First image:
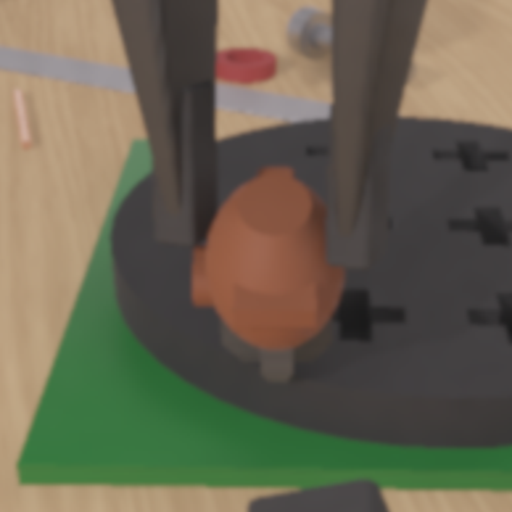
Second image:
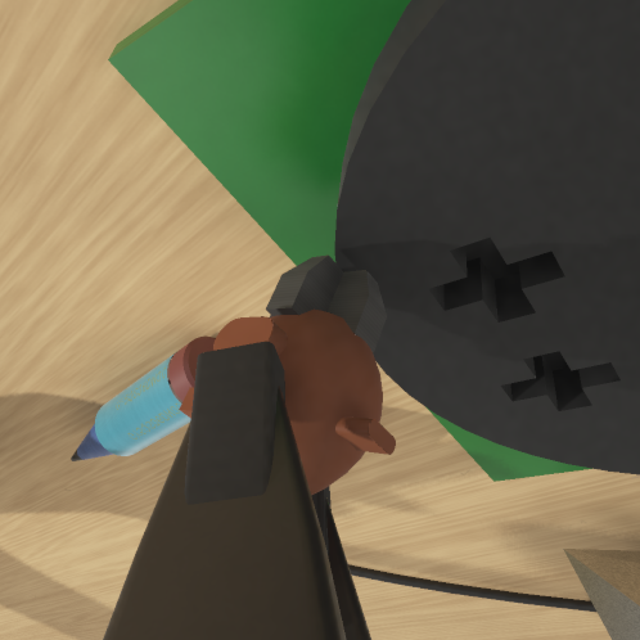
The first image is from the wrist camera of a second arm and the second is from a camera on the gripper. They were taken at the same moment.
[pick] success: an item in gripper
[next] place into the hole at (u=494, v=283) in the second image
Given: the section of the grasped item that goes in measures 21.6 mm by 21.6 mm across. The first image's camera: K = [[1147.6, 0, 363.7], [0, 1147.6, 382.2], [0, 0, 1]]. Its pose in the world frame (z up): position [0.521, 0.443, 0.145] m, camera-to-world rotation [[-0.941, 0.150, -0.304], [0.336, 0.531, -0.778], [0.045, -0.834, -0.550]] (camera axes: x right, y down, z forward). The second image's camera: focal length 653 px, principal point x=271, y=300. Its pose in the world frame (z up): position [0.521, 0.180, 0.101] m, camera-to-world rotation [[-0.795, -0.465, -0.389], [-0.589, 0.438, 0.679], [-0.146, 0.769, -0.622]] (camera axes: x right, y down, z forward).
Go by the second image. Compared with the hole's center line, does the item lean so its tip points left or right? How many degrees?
15 degrees right
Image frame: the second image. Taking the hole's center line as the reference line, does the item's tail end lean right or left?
left
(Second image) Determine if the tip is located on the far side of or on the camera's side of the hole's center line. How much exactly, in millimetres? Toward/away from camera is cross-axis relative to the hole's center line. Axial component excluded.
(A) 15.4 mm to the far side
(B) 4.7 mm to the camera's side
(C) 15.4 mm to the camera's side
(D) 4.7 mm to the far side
B
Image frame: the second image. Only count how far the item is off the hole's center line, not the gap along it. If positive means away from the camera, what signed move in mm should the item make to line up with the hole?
+4.7 mm
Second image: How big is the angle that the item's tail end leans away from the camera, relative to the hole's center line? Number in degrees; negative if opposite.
+7
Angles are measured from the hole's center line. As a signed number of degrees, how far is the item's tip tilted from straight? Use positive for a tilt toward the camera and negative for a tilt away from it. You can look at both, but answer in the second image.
+7°
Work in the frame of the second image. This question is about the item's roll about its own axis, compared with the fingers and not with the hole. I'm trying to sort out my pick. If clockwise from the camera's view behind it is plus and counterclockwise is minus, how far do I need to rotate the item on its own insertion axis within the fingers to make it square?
20°
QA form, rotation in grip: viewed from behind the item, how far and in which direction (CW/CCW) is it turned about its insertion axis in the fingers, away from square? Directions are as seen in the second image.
20° CCW
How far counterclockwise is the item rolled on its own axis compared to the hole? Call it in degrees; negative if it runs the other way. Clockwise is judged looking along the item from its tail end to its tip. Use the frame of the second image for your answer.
+1
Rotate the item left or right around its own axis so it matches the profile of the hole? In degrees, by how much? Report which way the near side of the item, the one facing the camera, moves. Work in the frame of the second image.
1 degree right
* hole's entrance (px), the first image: x=354, y=314
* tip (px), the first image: x=277, y=354
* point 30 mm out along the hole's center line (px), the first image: x=360, y=188
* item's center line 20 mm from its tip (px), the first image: x=276, y=285
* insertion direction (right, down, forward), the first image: [-0.04, 0.83, 0.55]
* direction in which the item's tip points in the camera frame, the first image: [-0.04, 0.64, 0.77]
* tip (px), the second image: x=341, y=279
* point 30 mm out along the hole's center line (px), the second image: x=507, y=427
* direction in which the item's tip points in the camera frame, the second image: [0.38, -0.81, 0.45]
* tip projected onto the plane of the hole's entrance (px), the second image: x=342, y=266
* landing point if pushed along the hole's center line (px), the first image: x=277, y=368
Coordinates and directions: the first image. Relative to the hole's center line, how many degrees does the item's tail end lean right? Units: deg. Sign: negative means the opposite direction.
0
